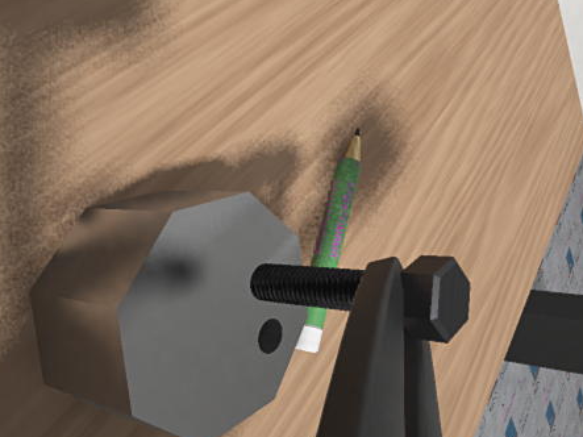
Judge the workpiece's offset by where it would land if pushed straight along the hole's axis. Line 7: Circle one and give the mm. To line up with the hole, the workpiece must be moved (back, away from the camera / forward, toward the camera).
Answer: Back, away from the camera, 23.6 mm
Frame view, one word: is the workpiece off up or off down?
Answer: up
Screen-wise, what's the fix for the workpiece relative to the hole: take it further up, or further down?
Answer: Take it further down on the screen.
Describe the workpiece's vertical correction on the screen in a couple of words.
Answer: Move it down
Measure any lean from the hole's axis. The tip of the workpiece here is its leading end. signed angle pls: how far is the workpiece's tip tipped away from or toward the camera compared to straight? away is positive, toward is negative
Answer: +2°
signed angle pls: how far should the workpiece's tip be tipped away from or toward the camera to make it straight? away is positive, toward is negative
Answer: -2°
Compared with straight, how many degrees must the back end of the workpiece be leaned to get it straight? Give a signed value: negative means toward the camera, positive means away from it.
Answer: +2°
